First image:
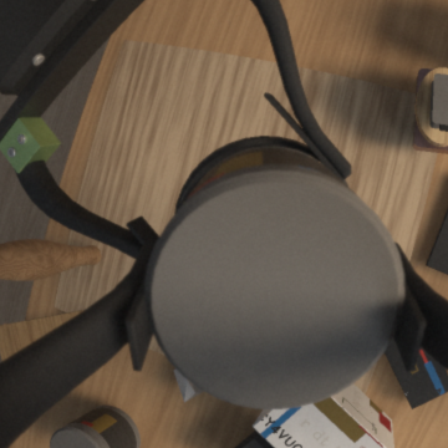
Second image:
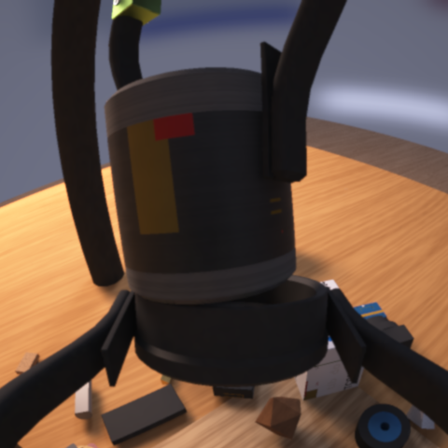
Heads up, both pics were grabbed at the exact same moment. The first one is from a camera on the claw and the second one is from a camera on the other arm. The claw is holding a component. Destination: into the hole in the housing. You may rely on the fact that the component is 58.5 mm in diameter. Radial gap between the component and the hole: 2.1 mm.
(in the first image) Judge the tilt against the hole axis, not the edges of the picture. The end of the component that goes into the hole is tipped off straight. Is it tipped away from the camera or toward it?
away

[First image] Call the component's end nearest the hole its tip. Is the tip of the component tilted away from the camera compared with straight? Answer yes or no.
yes

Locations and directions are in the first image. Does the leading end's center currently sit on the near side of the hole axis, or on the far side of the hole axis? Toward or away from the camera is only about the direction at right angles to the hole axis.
near side

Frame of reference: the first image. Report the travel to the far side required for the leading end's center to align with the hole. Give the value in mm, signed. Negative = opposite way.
9.1
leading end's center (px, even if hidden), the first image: [269, 230]
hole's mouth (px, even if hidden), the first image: [266, 249]
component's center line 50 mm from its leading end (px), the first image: [274, 283]
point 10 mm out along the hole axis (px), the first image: [267, 261]
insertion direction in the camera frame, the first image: [0.04, -0.38, 0.92]
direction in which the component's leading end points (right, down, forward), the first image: [0.04, -0.24, 0.97]
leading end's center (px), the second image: [212, 276]
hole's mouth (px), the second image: [231, 284]
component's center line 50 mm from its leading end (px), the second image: [196, 131]
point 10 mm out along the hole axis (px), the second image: [231, 257]
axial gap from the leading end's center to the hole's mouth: 4.1 mm
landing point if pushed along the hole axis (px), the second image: [212, 287]
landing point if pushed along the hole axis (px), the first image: [269, 225]
